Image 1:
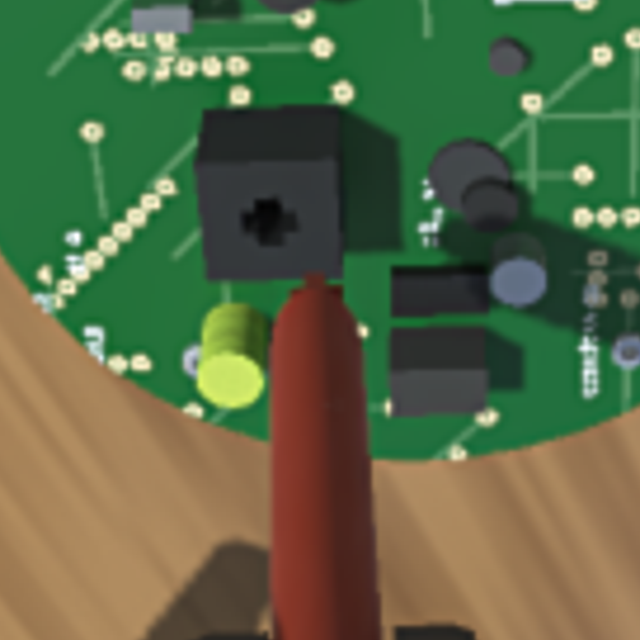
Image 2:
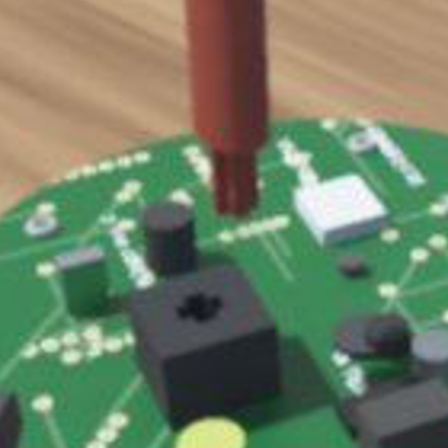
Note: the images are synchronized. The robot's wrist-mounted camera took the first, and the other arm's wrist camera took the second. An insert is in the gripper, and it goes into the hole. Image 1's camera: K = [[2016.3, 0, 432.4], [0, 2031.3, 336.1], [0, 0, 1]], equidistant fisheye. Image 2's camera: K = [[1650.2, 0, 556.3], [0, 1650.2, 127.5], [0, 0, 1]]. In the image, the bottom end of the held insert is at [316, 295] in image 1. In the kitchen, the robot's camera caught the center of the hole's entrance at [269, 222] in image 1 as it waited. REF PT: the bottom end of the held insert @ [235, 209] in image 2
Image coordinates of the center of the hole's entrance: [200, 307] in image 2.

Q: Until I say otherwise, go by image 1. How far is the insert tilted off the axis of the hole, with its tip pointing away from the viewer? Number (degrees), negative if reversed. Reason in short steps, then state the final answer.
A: If it were straight, the insert would be seen about 35° from end-on
It's seen about 29° from end-on
Its back end leans 35 - 29 = 6° toward the viewer, so its tip points away from the viewer
So: +6

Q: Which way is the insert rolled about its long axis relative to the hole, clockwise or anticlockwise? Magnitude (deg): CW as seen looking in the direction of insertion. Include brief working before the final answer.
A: Across its tip, its midline runs from [289, 297] to [343, 293]
Matched to the hole, that would run from [289, 297] to [343, 294]
So it's rolled about 1° anticlockwise
So: 1° anticlockwise

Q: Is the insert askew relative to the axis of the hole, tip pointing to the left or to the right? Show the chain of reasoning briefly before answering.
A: Tip at [316, 295]
30 mm back along its center line: [321, 485]
If it were straight, that would be at [299, 516]
The difference has a component of 18.8 px to the right
At about 12.87 px/mm, that's 18.8 / 12.87 = 1.5 mm
Its back end leans asin(1.5 / 30) = 3° that way, so its tip points to the left
So: Left

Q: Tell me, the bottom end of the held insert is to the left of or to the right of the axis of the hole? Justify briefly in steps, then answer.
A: Tip at [316, 295], hole at [269, 222]
Gap along the axis ≈ 12.1 mm
Pushed straight in, it lands at [321, 222]
Its miss has a component of 52.4 px to the right
Scale that way ≈ 10.53 px/mm
Offset = 52.4 / 10.53 = 5.0 mm
So: Right
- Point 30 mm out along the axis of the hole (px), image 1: [246, 419]
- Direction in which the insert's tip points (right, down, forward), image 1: [-0.06, -0.50, 0.86]
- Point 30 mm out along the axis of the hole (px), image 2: [175, 78]
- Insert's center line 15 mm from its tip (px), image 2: [229, 85]
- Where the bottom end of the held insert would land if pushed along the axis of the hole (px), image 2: [243, 296]
